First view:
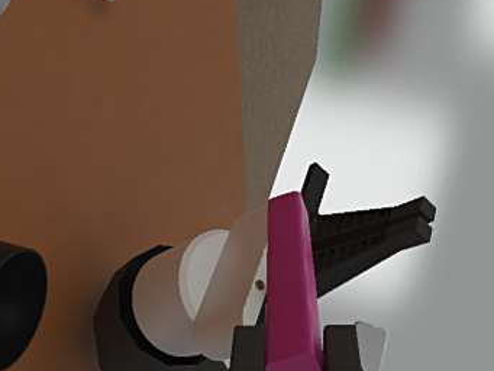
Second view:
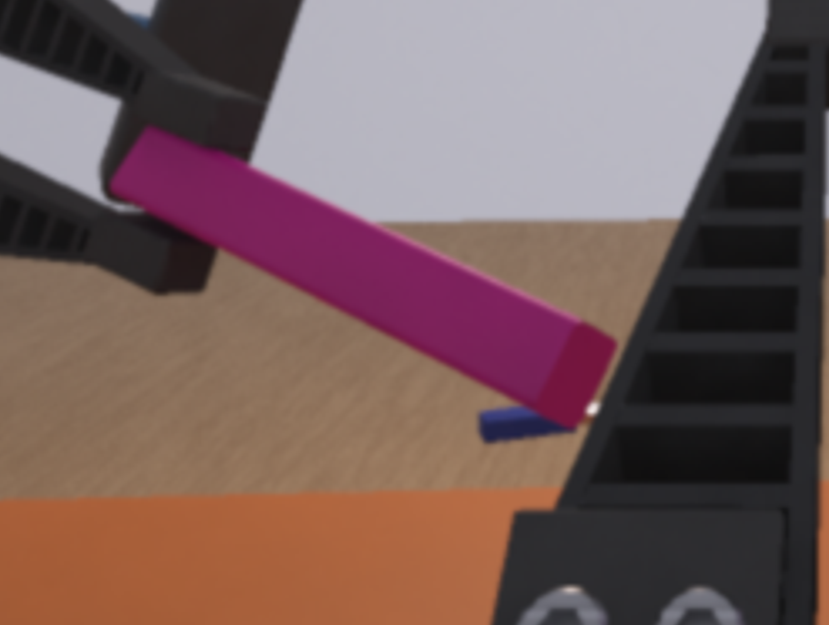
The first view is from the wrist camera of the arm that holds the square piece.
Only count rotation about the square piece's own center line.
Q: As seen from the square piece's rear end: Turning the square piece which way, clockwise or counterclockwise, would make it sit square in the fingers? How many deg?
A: Clockwise, 18°
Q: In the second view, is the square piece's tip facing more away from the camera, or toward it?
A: Toward
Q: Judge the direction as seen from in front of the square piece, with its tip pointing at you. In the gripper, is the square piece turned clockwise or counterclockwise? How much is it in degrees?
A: Clockwise, 18°
